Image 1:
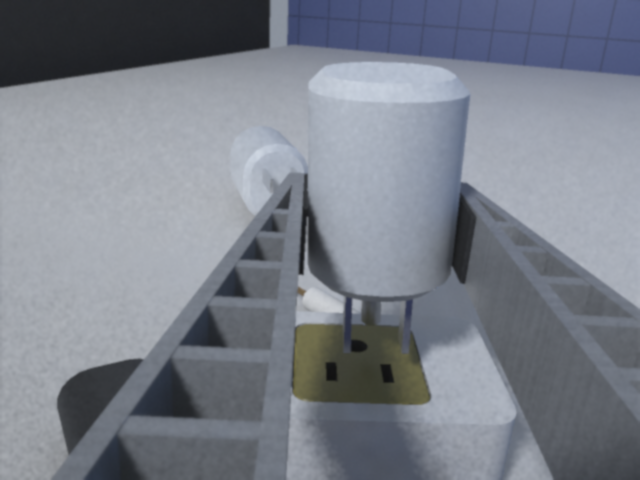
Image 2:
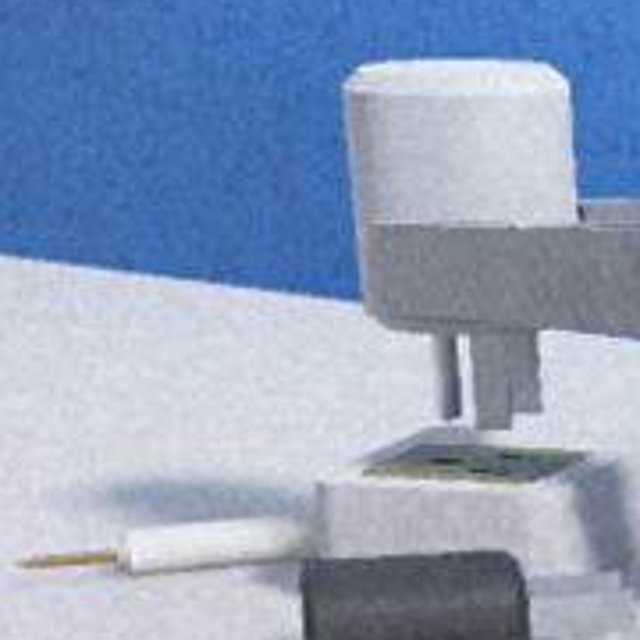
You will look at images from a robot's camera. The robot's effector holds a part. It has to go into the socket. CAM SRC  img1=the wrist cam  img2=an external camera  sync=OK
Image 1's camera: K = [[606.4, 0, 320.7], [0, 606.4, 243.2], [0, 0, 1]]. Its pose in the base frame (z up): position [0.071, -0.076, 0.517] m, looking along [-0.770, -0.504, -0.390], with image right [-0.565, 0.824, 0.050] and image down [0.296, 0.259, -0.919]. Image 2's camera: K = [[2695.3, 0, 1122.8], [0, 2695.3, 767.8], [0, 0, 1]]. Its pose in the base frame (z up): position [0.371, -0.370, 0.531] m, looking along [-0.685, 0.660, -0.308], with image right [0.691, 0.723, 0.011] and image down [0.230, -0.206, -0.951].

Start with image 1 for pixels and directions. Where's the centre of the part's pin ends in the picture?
[372, 334]
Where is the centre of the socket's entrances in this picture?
[357, 359]
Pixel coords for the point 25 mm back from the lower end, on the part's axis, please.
[378, 234]
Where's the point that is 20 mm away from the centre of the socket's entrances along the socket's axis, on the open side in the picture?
[364, 283]
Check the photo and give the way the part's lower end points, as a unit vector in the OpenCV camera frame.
[-0.01, 0.92, 0.39]
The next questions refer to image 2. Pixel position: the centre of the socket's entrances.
[477, 463]
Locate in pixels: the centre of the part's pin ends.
[482, 419]
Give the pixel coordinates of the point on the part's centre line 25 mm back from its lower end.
[470, 274]
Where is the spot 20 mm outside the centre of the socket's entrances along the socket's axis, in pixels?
[469, 346]
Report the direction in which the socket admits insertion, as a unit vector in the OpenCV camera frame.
[-0.01, 0.95, 0.31]
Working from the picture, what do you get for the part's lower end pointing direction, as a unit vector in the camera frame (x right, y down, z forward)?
[0.00, 0.94, 0.34]
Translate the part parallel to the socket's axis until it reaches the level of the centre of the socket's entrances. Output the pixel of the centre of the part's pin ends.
[484, 459]
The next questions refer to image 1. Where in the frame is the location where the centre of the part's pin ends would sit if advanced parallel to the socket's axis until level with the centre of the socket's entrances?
[370, 360]
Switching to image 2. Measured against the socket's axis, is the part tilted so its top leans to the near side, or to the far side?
near side
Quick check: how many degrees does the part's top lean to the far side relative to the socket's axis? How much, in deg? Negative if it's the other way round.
-2
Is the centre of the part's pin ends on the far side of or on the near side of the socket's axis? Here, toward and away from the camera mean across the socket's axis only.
far side
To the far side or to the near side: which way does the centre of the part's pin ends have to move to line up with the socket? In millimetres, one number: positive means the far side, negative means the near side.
-2.7
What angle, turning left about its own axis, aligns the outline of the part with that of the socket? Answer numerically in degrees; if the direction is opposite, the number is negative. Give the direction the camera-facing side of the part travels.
0
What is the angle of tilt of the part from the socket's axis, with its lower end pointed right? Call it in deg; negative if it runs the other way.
1
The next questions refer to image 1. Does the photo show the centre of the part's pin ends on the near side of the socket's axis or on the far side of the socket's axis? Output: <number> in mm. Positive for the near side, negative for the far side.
-0.3
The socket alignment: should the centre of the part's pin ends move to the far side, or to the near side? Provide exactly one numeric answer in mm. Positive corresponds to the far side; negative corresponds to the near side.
-0.3
